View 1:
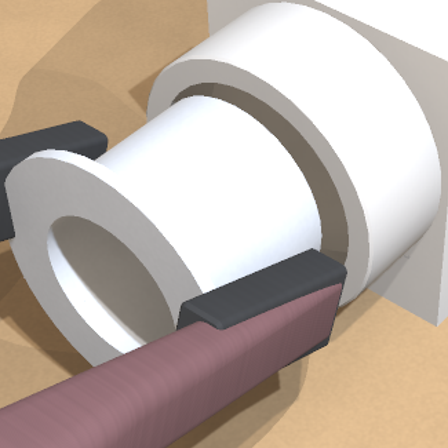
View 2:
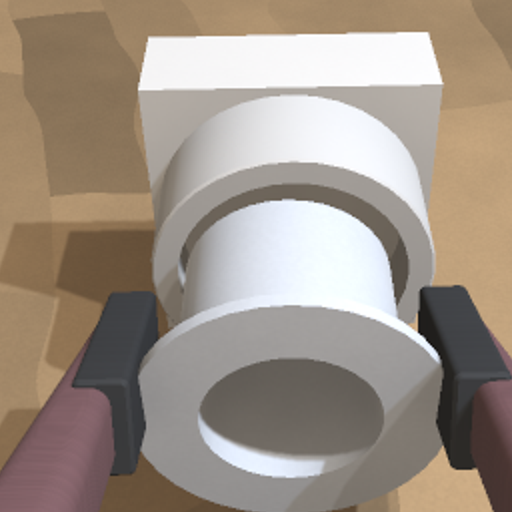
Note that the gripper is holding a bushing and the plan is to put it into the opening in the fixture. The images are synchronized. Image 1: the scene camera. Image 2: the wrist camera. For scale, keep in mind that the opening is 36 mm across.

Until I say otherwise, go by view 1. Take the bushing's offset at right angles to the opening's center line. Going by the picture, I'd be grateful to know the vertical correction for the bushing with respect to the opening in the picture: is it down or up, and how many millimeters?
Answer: Down, 1.4 mm
